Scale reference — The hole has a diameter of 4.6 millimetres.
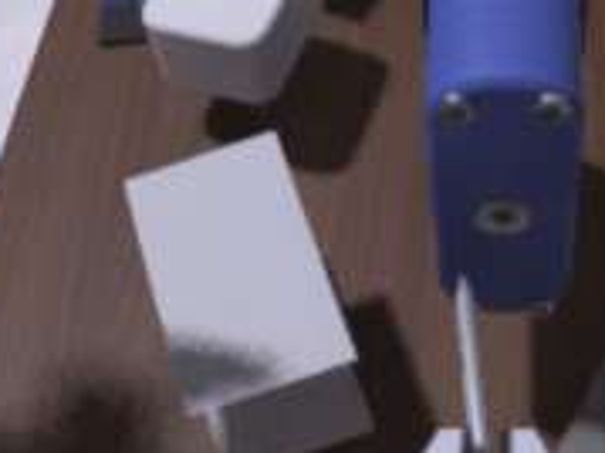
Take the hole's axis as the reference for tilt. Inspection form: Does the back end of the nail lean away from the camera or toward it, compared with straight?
The back end leans 4° toward the camera.
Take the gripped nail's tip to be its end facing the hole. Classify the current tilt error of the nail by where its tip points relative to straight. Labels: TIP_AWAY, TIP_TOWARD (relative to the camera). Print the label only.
TIP_AWAY
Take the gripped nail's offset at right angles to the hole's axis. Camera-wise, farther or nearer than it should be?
Nearer
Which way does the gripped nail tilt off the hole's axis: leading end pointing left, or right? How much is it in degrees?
left, 6 degrees
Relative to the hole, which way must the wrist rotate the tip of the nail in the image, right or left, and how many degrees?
Right, 6 degrees
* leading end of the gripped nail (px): [462, 276]
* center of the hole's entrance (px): [501, 220]
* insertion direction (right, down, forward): [0.00, -0.87, 0.49]
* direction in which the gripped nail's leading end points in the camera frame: [-0.11, -0.84, 0.54]
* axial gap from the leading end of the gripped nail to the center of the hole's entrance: 13.9 mm
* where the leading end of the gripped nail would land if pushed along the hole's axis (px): [464, 205]
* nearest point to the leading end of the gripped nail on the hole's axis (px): [501, 290]
